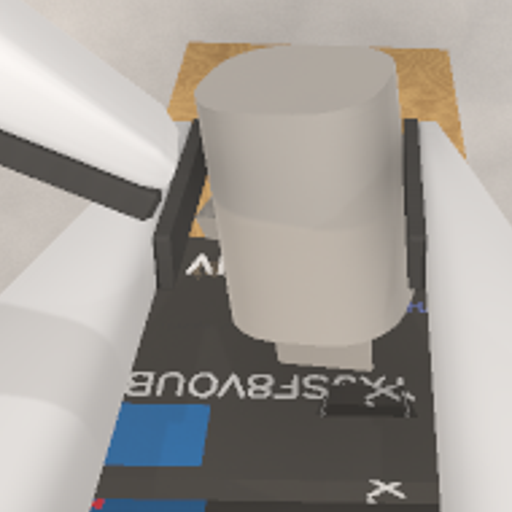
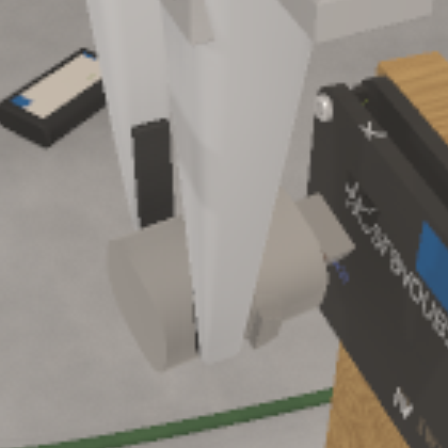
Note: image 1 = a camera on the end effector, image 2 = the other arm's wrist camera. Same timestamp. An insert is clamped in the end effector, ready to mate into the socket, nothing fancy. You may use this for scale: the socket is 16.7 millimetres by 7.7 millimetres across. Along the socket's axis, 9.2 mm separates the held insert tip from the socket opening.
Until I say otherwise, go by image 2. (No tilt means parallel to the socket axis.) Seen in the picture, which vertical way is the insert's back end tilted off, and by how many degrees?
Down, 8°
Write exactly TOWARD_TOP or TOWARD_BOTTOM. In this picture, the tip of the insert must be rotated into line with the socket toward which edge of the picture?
TOWARD_BOTTOM
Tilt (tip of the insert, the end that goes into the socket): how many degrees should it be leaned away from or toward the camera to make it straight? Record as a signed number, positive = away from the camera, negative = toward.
-3°
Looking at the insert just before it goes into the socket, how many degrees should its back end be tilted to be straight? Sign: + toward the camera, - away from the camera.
-3°
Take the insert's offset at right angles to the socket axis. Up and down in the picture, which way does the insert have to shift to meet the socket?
Up
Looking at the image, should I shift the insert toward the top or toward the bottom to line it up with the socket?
Shift it toward the top of the image.
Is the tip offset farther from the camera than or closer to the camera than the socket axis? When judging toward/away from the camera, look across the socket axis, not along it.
closer
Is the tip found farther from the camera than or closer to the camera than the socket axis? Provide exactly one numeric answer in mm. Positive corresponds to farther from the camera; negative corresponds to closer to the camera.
-4
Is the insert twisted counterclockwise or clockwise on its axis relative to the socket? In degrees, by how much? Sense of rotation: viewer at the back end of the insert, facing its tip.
16° clockwise
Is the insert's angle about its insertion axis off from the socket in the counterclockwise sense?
No.
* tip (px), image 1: [331, 354]
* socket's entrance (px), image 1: [366, 400]
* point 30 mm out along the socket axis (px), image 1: [372, 248]
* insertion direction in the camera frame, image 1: [-0.04, 0.88, 0.48]
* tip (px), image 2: [335, 228]
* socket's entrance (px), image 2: [361, 202]
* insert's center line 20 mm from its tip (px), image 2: [255, 260]
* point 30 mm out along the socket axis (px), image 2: [236, 231]
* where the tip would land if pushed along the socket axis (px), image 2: [372, 219]
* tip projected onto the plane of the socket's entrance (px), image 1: [330, 399]
